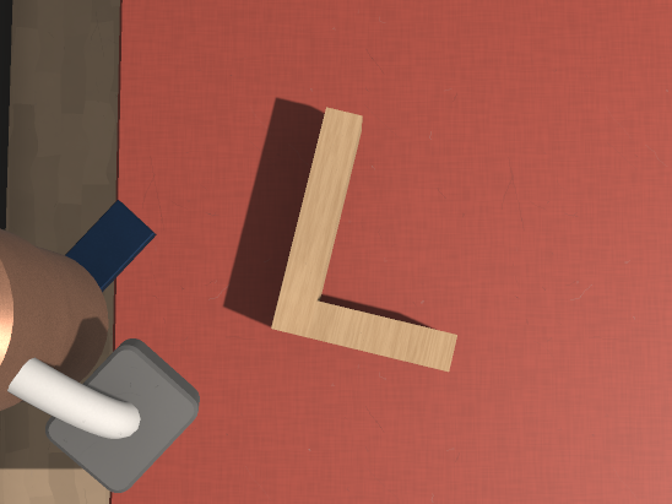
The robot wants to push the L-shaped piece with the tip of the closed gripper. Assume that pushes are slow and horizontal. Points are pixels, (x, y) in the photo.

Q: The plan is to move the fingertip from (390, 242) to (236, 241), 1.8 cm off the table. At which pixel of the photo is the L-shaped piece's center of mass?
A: (342, 268)

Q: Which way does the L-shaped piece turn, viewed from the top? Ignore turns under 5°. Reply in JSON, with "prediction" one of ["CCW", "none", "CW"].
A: {"prediction": "CCW"}
